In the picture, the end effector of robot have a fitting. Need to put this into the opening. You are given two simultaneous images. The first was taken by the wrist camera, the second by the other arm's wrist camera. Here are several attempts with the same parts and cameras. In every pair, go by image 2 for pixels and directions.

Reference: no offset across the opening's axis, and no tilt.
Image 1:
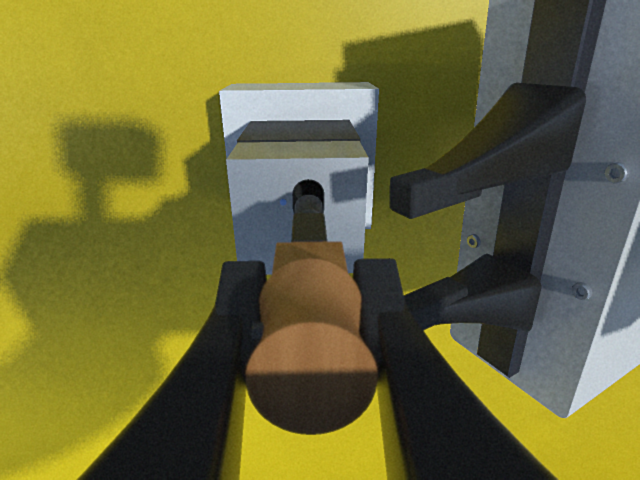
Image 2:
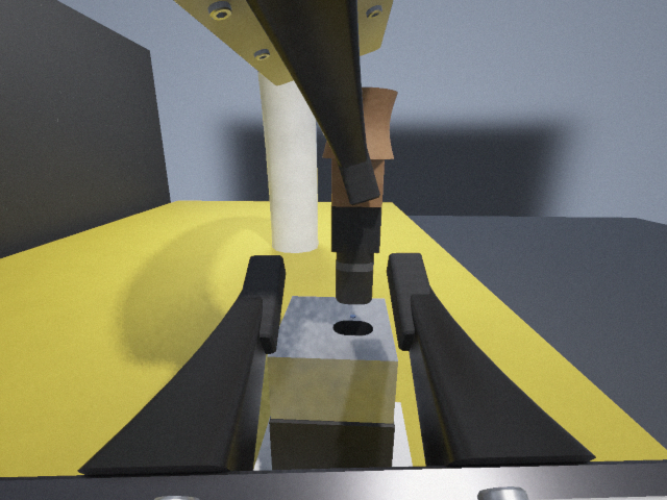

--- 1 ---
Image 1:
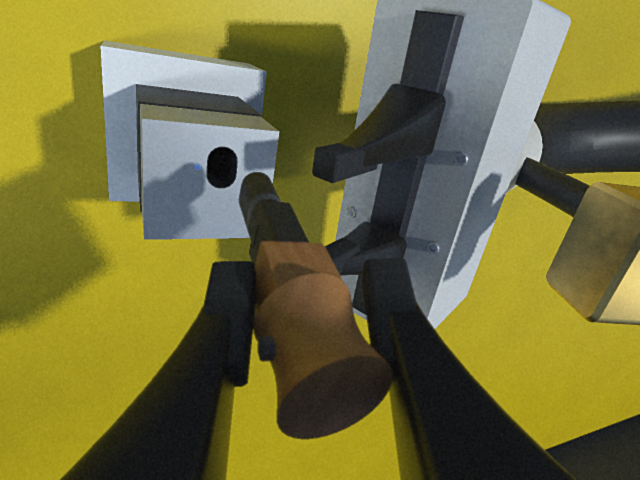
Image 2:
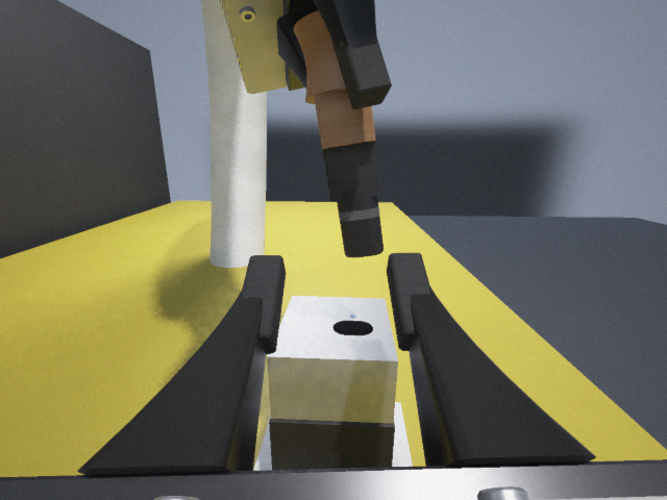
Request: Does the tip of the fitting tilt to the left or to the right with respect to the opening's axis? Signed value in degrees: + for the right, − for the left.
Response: 9

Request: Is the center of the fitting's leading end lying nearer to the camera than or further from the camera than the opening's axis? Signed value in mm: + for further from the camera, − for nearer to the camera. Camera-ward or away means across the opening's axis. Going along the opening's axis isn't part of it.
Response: -3

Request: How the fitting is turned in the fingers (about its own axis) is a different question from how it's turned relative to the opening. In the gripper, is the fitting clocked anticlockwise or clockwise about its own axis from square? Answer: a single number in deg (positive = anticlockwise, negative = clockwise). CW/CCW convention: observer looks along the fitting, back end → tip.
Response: -16

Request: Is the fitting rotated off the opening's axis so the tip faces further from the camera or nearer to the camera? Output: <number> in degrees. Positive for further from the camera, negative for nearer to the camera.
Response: -2
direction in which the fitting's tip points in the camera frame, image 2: [0.15, 0.96, 0.24]
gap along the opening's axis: 28 mm

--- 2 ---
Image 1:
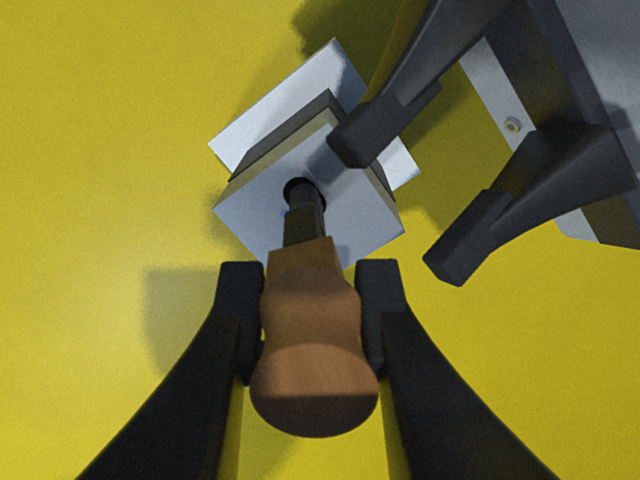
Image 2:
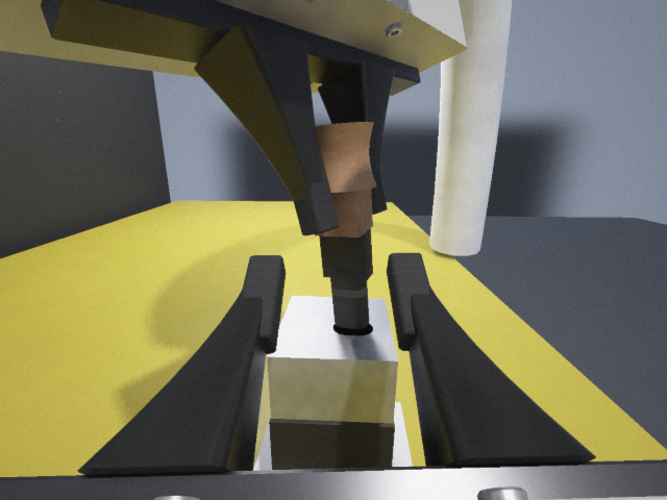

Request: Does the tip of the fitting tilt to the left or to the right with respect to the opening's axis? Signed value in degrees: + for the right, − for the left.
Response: 5

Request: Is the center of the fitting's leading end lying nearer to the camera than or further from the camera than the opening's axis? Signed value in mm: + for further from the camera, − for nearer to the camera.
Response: 0

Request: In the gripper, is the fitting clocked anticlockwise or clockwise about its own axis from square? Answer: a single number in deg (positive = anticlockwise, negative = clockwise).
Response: 15

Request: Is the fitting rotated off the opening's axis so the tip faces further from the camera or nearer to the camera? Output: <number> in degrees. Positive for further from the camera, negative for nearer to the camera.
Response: 1
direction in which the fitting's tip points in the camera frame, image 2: [0.08, 0.95, 0.29]
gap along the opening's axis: 2 mm

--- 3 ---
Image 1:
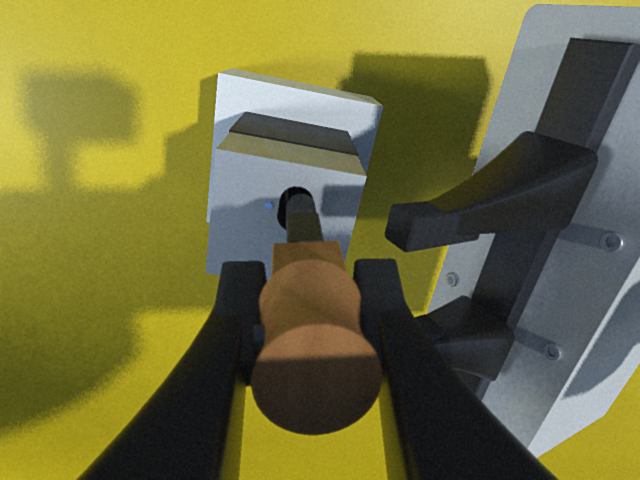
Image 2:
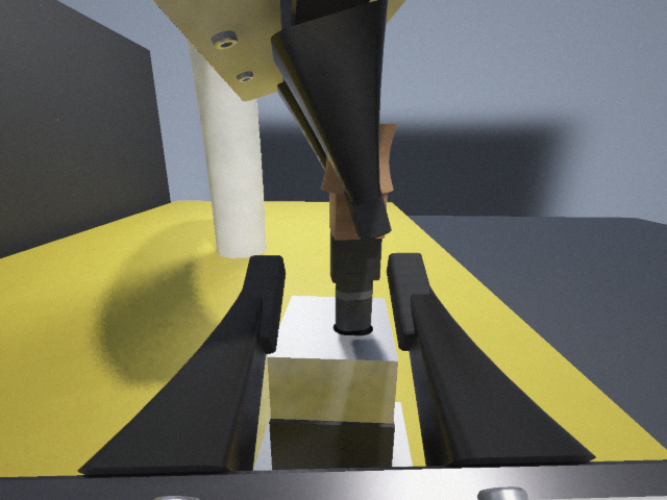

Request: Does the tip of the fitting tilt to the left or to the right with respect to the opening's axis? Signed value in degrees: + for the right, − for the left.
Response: 0

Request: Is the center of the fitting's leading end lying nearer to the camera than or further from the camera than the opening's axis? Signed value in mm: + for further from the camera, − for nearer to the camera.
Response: -2

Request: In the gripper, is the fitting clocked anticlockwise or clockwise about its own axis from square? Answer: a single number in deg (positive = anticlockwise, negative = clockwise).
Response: 0

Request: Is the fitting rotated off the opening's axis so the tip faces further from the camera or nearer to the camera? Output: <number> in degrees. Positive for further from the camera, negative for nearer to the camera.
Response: 3
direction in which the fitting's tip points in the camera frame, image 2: [-0.01, 0.94, 0.33]
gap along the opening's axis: 2 mm

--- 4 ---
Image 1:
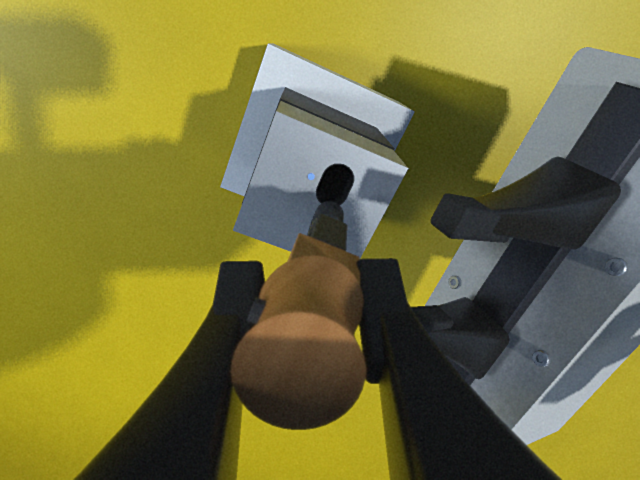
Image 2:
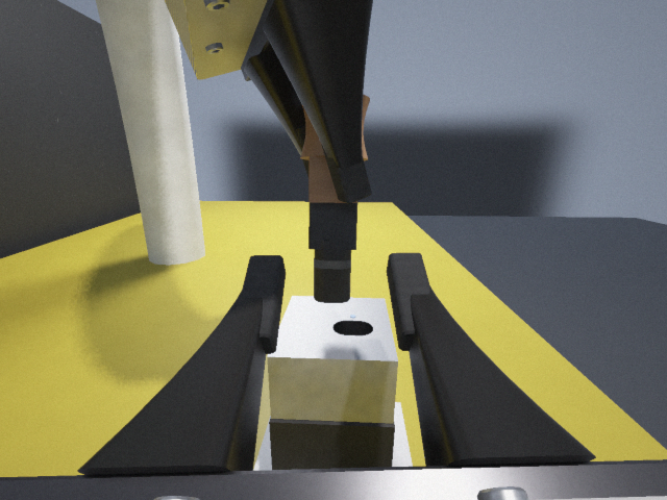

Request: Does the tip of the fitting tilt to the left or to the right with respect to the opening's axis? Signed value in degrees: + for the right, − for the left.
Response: 0

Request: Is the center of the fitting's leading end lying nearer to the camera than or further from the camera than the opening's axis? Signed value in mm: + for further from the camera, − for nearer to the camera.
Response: 0

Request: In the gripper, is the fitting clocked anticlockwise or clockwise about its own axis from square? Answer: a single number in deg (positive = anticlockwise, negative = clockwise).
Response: -22

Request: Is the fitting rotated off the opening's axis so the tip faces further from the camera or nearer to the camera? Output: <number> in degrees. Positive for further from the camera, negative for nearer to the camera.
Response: -7
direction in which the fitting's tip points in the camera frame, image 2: [-0.02, 0.99, 0.17]
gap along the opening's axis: 11 mm

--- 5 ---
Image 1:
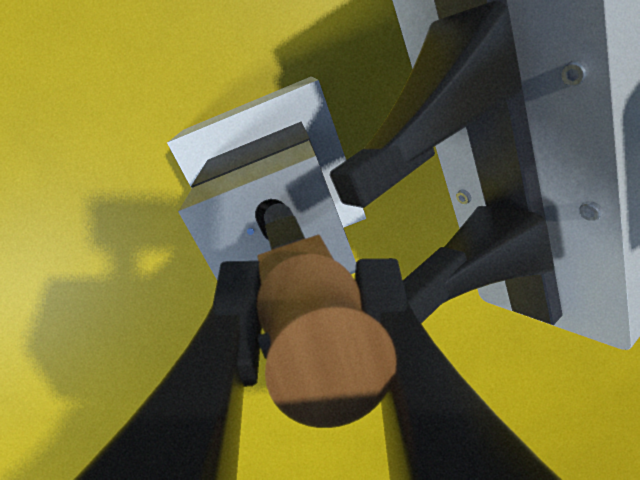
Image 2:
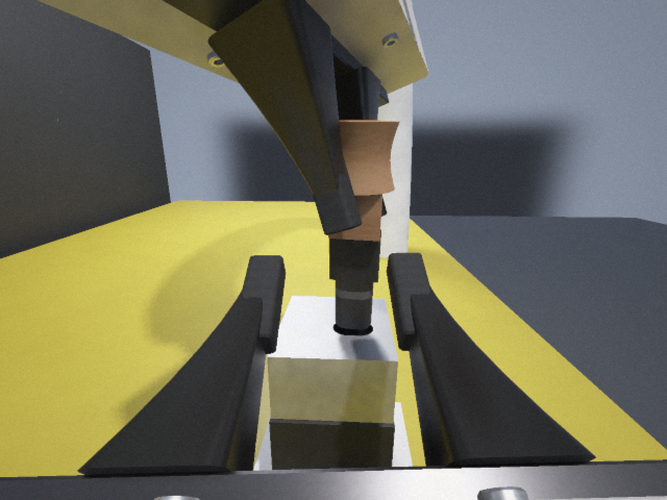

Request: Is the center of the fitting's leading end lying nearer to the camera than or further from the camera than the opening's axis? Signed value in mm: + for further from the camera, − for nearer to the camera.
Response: -2

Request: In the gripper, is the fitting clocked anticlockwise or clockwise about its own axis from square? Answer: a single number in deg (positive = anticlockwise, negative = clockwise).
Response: 15

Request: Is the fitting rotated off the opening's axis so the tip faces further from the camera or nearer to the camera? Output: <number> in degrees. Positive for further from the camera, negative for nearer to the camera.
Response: 6
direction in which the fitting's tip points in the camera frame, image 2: [-0.01, 0.92, 0.38]
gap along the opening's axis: 3 mm
